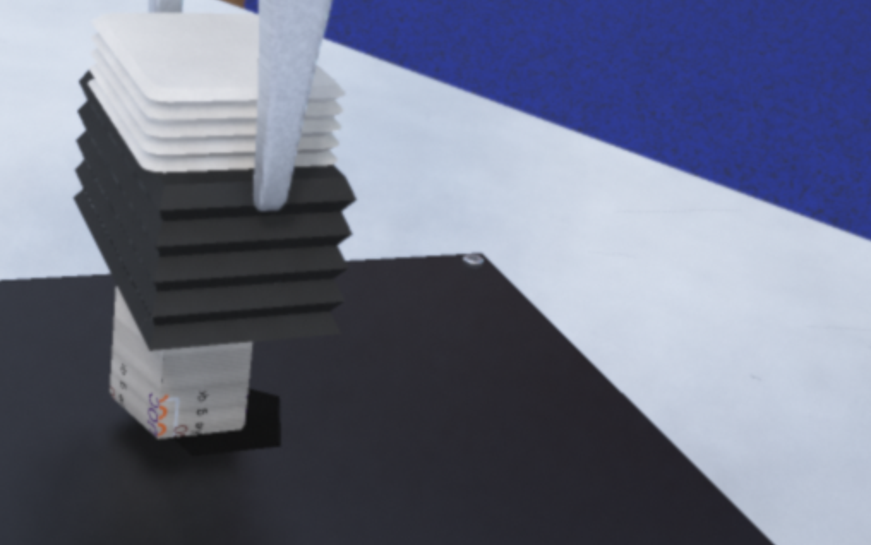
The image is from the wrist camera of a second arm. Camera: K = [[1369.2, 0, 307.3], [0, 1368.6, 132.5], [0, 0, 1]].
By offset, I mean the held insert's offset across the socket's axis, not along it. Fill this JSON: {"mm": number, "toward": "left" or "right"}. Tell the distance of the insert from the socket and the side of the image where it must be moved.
{"mm": 6.4, "toward": "right"}
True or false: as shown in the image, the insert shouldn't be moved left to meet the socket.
True
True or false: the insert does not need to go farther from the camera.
False
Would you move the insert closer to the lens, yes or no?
No
